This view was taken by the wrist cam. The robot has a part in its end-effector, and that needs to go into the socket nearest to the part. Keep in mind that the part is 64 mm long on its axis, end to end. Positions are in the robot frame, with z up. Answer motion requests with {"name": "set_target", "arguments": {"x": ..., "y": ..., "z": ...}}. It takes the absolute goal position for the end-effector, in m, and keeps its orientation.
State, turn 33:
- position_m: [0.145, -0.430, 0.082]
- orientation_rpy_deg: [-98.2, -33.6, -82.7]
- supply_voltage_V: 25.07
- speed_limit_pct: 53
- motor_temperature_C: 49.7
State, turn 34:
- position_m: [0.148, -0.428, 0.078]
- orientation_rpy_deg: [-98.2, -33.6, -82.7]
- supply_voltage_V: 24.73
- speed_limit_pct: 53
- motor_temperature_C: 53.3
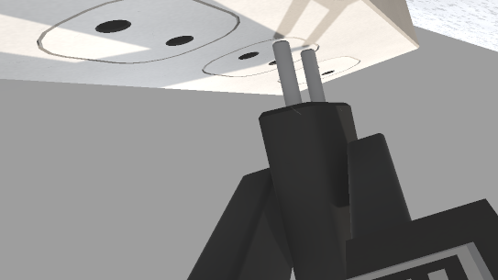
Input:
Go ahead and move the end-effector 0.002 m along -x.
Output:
{"name": "set_target", "arguments": {"x": 0.146, "y": -0.428, "z": 0.078}}
